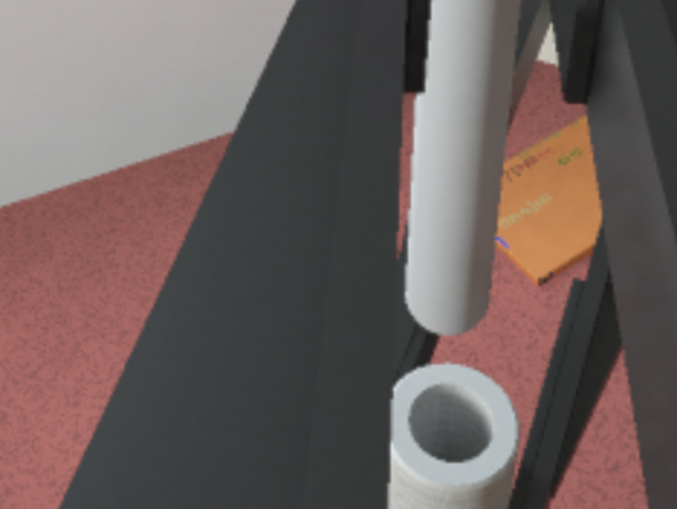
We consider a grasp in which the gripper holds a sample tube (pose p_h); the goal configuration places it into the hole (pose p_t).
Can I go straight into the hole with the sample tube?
No. Move the sample tube 2 mm right and 3 mm towards the camera. Then slide it straight in.
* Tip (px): [447, 303]
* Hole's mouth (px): [451, 421]
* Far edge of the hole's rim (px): [454, 383]
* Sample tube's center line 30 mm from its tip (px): [463, 85]
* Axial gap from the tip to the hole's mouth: 15 mm
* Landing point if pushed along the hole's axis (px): [438, 396]
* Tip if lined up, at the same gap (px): [461, 328]
